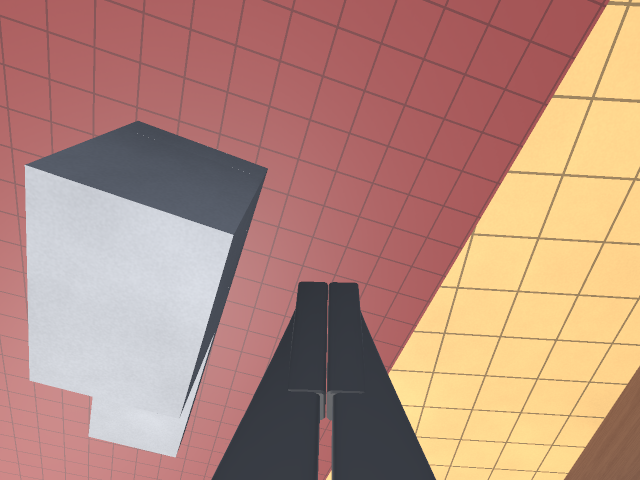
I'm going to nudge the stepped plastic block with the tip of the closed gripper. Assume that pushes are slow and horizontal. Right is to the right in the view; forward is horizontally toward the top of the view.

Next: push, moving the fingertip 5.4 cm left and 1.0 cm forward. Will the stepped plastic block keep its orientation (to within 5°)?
No.
